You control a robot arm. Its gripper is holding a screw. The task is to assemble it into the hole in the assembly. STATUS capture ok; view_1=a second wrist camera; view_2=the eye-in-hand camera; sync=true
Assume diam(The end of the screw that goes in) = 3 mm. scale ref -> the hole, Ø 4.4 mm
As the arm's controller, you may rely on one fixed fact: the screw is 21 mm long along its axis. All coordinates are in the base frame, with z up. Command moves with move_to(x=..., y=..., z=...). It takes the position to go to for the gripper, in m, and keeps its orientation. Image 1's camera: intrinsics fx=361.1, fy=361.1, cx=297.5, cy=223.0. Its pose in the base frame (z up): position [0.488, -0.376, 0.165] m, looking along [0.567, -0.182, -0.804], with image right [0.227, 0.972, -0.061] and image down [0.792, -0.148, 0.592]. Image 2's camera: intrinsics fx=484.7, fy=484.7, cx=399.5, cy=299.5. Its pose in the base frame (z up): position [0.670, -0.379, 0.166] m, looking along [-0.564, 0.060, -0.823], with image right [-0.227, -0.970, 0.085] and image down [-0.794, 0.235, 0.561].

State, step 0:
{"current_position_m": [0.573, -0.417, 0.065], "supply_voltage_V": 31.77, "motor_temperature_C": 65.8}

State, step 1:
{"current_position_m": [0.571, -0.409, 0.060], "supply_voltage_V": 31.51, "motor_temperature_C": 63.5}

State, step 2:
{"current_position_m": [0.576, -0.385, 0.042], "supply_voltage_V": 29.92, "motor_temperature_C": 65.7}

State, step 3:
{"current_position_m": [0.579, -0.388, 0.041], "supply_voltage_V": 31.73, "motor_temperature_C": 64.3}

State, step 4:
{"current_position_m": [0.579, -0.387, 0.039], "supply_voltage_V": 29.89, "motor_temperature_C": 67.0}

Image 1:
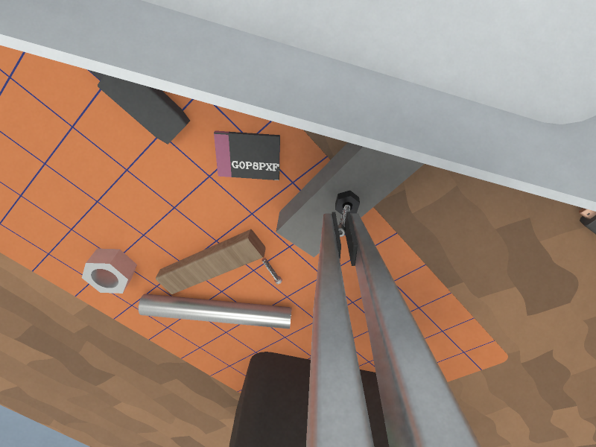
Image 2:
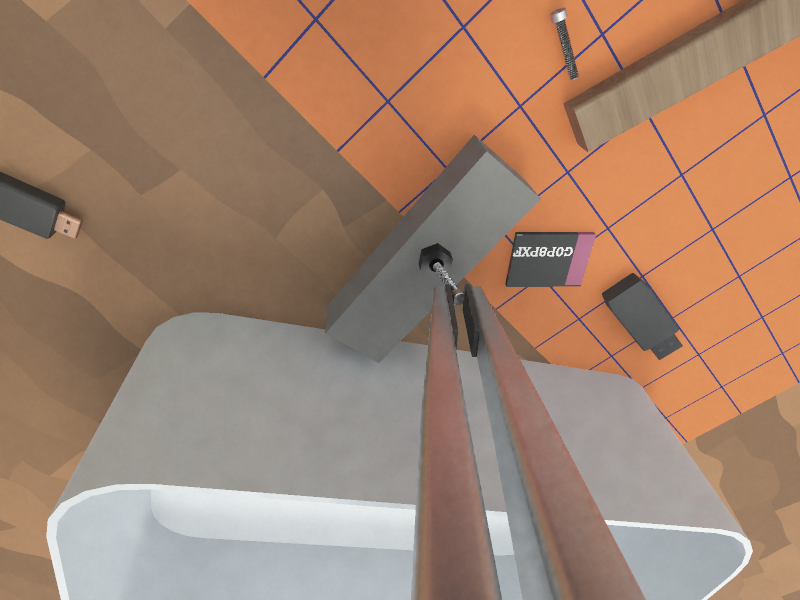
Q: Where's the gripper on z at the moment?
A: 0.039 m
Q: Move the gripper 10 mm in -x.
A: move_to(x=0.569, y=-0.387, z=0.039)
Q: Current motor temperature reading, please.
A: 67.0 C
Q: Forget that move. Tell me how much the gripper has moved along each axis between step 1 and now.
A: [0.008, 0.022, -0.021]
